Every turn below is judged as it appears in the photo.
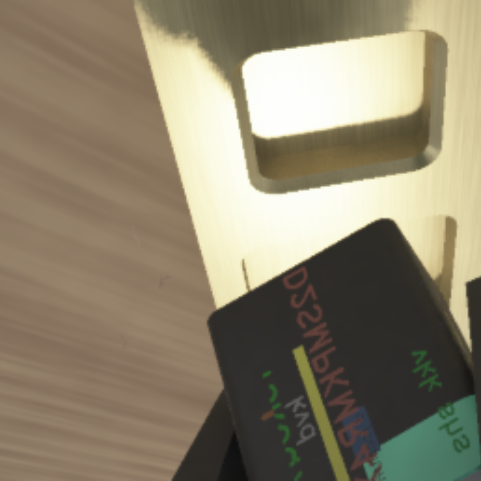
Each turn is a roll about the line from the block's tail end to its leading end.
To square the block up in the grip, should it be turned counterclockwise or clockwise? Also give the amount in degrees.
Counterclockwise, 6 deg
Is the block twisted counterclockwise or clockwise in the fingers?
Clockwise
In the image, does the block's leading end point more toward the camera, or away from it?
Away
